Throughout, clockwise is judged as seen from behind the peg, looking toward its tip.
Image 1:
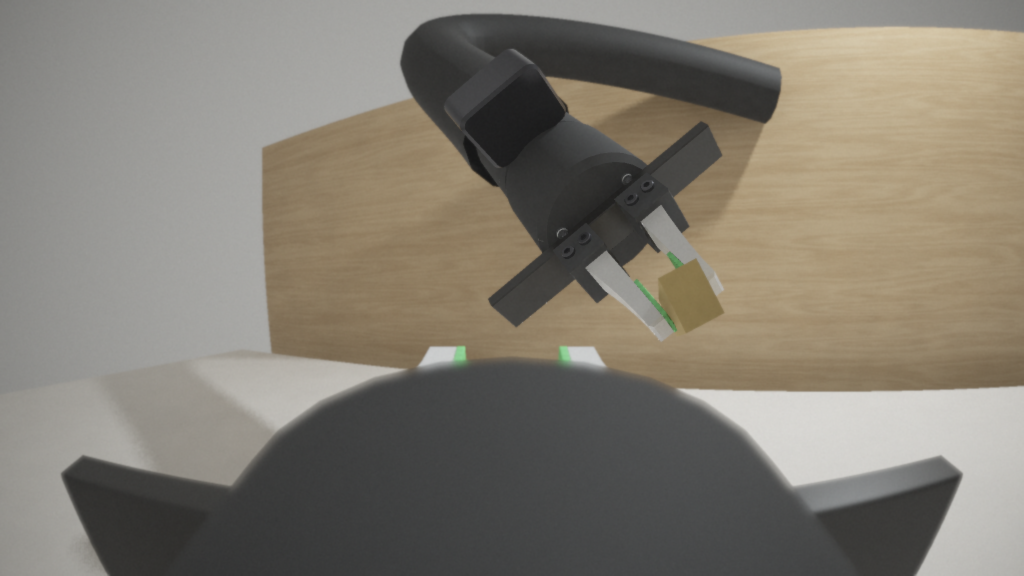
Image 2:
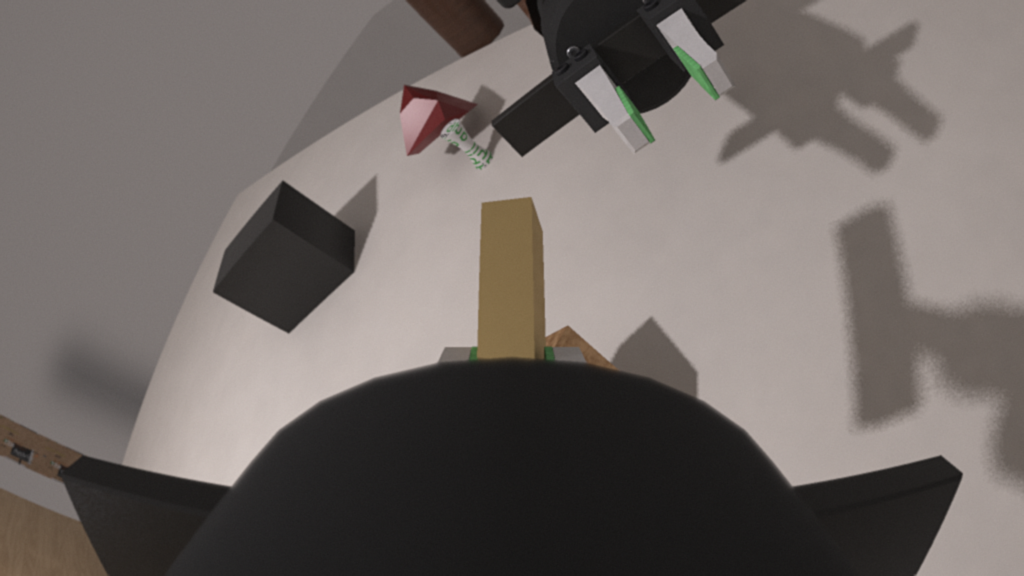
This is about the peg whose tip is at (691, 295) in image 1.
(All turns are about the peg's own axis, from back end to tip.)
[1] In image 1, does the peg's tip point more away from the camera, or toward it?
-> Toward
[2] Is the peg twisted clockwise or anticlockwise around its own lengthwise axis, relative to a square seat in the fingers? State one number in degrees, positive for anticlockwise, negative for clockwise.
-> 12
